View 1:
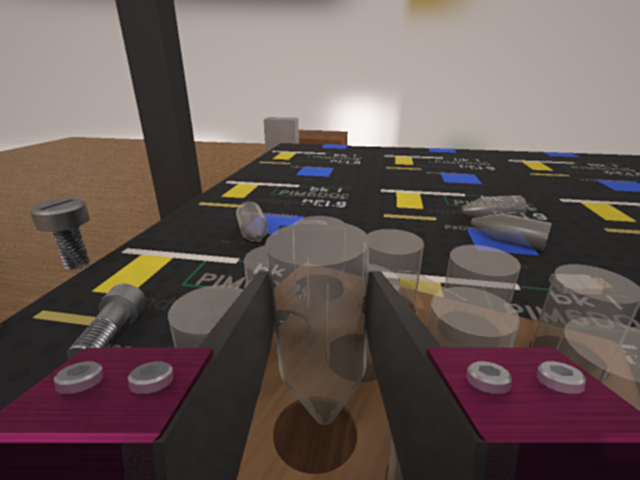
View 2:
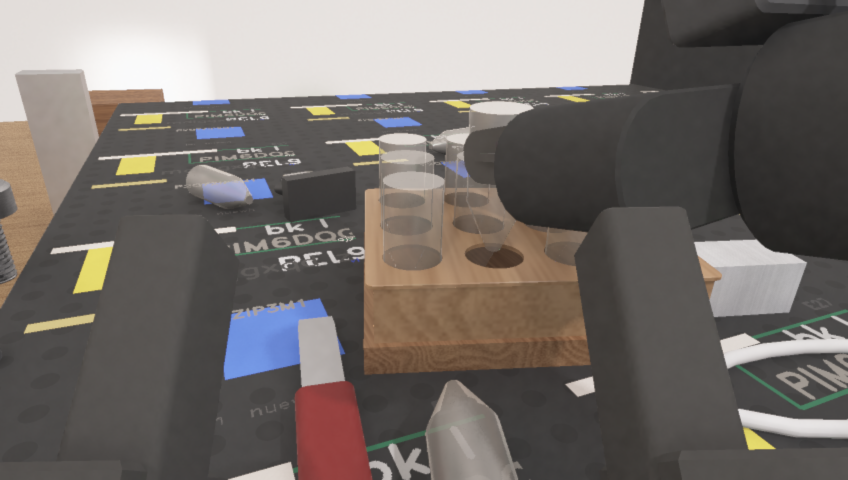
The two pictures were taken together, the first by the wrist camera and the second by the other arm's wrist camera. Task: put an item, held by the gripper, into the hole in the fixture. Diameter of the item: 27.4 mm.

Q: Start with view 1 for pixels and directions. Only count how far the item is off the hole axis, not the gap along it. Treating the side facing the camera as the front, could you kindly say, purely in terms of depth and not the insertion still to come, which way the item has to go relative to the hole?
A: Toward the front
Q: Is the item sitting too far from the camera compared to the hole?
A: Yes
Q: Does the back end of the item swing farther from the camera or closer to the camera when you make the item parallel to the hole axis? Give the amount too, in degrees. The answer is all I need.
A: 0 deg
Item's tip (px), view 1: (324, 416)
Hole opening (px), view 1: (315, 431)
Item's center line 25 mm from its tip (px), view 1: (322, 362)
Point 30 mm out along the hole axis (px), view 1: (314, 364)
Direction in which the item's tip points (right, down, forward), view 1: [0.04, 0.90, 0.43]
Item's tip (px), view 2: (492, 248)
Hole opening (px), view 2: (494, 255)
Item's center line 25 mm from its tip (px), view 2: (495, 200)
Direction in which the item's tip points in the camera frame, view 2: [0.00, 0.90, 0.43]
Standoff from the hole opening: 1 mm
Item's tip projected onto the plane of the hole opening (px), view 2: (492, 249)
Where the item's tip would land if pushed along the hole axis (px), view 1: (324, 417)
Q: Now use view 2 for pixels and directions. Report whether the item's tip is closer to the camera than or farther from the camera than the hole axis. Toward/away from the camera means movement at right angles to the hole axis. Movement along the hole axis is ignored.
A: Farther
